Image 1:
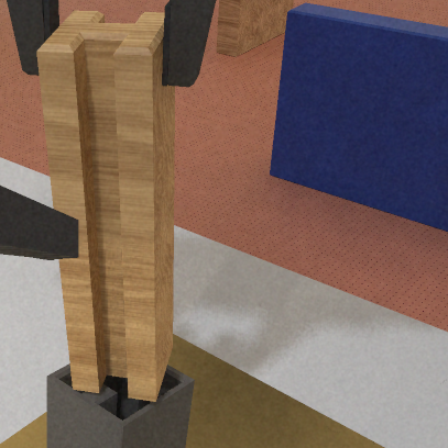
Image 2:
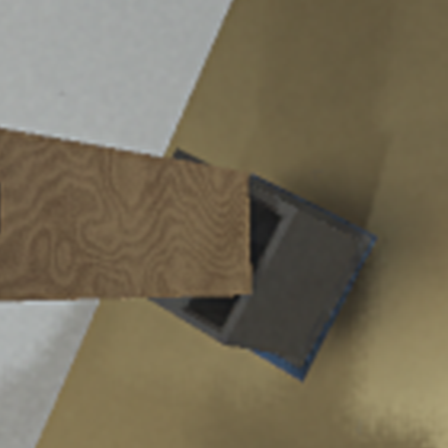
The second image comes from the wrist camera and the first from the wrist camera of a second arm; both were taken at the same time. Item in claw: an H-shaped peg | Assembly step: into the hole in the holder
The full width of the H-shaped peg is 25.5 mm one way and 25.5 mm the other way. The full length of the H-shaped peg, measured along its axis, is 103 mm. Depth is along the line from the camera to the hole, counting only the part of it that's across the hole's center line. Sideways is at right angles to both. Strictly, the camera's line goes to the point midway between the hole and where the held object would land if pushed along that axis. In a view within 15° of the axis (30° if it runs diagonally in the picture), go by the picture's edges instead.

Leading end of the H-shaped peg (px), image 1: [124, 370]
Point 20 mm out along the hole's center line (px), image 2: [158, 230]
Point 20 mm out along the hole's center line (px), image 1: [124, 324]
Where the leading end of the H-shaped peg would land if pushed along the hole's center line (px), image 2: [203, 238]
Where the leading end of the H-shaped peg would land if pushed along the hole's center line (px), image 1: [123, 376]
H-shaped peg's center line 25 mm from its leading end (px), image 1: [121, 306]
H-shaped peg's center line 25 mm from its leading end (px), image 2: [137, 233]
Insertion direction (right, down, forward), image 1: [-0.03, 0.82, 0.57]
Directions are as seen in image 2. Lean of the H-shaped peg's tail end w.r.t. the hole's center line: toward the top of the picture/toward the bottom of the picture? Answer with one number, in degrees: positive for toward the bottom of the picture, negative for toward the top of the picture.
8
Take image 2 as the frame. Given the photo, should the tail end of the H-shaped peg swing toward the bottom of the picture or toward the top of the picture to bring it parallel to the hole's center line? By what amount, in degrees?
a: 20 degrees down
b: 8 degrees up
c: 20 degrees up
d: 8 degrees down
b
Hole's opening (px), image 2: [200, 244]
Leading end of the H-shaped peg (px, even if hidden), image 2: [198, 237]
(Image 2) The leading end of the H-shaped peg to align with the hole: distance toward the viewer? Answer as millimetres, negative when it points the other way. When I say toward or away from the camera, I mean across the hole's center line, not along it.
-0.2
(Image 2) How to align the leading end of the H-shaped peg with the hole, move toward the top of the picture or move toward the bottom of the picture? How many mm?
1.4 mm down
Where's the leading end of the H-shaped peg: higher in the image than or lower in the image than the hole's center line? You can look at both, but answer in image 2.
Higher
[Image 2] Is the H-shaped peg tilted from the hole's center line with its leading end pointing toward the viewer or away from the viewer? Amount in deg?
1 degree toward
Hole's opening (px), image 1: [120, 378]
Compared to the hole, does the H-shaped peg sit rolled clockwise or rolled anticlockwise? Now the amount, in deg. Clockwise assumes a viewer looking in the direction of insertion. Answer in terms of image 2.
29 degrees anticlockwise
